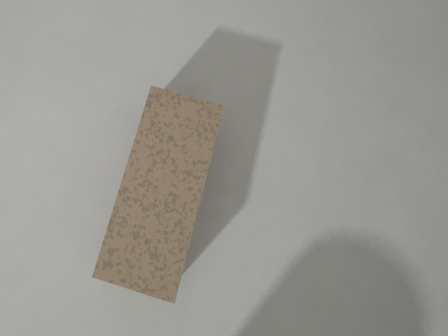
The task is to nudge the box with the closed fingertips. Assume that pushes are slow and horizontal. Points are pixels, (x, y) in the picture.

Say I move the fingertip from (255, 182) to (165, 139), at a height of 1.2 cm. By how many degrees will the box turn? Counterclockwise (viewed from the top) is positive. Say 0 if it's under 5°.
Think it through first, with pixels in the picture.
In the picture, it goes mostly left.
The center of mass is at (160, 189).
The push's line passes above the center of mass.
Pushing left, above the center of mass, turns it counterclockwise.
Answer: 28
